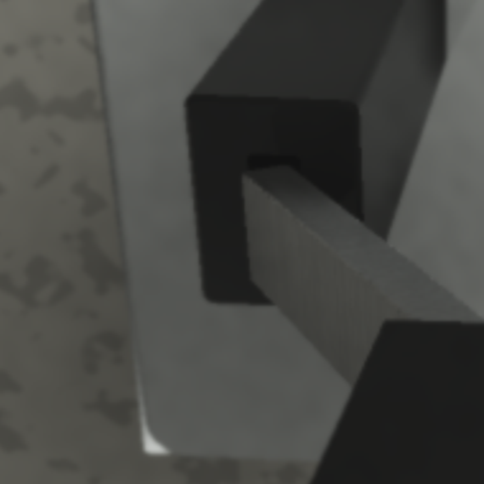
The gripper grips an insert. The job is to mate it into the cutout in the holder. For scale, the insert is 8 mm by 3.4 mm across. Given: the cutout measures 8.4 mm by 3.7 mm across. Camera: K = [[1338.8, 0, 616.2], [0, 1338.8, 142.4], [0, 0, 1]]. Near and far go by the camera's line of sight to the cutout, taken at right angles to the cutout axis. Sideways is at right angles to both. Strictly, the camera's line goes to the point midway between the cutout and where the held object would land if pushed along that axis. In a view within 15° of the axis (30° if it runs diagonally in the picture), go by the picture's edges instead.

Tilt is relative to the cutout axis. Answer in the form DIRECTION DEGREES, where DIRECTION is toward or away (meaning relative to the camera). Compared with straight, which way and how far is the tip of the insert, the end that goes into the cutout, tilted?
away 23

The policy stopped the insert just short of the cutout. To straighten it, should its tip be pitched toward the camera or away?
Its tip should be pitched toward the camera.

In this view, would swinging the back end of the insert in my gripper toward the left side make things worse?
No
